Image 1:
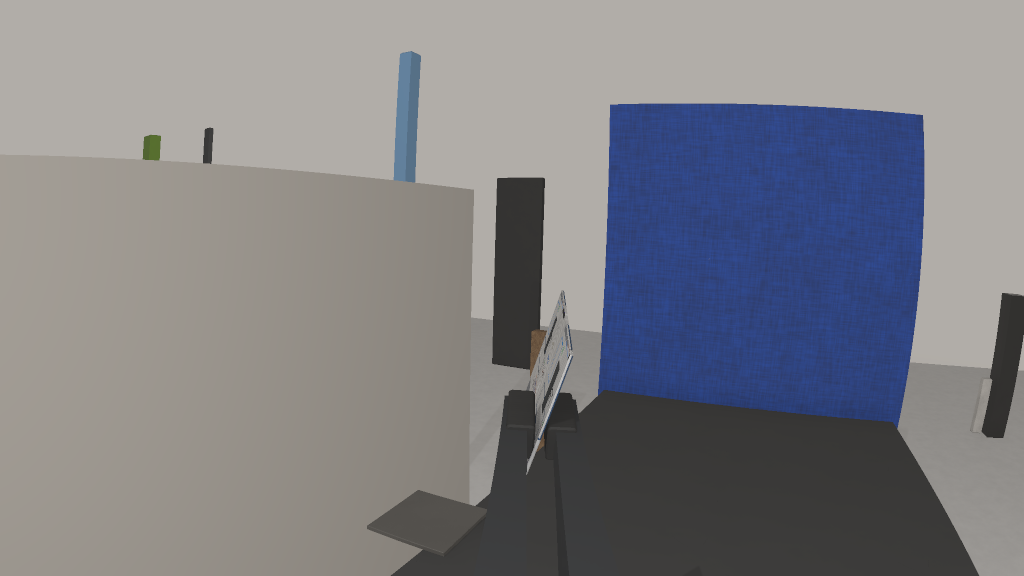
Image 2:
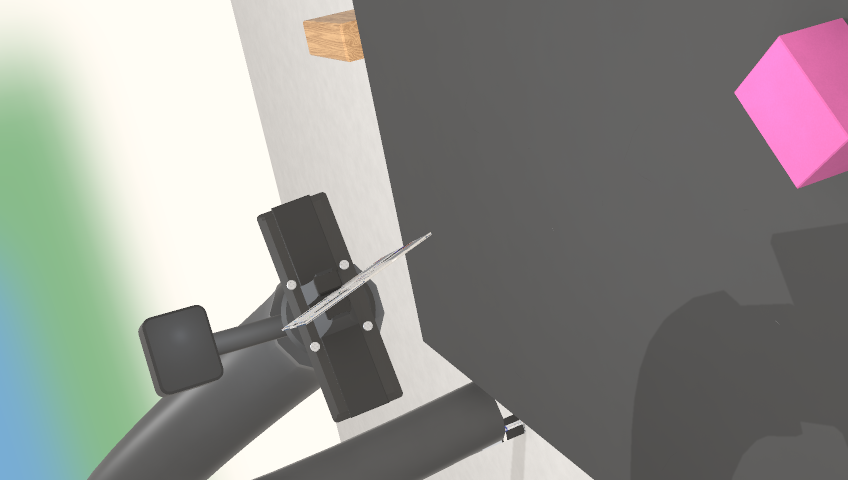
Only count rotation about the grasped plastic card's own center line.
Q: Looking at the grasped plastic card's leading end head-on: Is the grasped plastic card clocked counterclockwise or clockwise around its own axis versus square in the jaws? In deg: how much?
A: Counterclockwise, 14.8°
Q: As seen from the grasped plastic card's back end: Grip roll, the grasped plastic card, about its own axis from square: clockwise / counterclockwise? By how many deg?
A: Clockwise, 14.8°
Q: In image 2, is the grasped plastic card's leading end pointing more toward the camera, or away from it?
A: Toward
